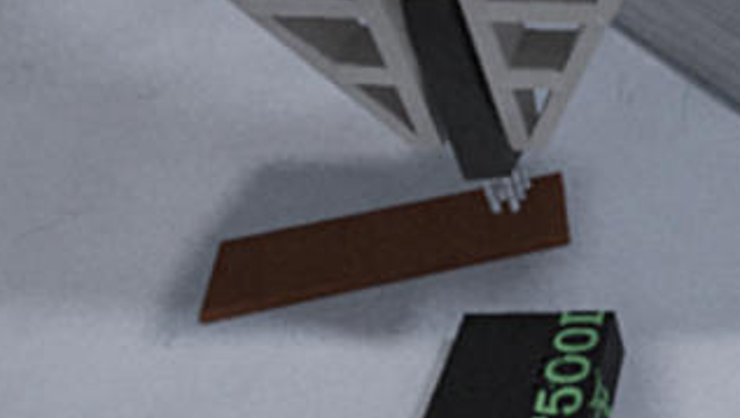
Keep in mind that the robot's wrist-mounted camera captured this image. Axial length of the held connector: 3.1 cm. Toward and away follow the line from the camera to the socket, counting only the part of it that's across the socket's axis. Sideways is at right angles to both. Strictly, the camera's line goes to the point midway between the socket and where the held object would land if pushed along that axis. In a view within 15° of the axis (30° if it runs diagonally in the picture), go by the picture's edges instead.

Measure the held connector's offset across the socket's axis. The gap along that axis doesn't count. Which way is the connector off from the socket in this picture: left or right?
right
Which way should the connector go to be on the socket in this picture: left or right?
left
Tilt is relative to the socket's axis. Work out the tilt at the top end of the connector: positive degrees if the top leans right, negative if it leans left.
-2°
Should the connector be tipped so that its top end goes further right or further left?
right
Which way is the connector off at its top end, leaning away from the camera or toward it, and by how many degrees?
Away from the camera, 6°
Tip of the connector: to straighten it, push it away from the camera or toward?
Away
